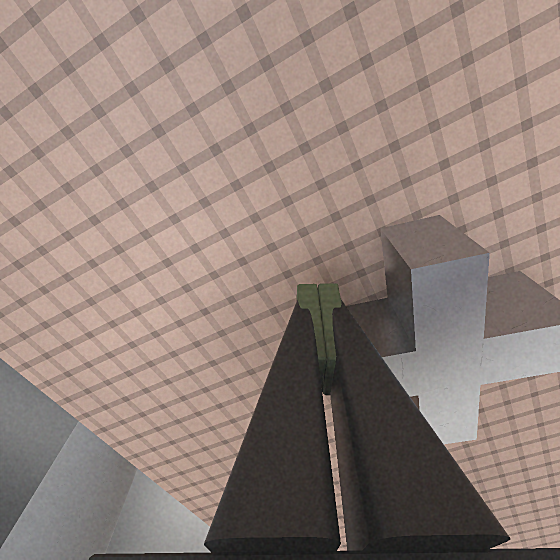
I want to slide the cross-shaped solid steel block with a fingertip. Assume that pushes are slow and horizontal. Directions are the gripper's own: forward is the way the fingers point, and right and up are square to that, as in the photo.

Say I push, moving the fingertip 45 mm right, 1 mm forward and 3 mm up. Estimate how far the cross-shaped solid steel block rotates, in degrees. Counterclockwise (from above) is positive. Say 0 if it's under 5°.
-27

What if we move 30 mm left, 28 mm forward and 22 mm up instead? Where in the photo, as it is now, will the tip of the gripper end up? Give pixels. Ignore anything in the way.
(221, 198)
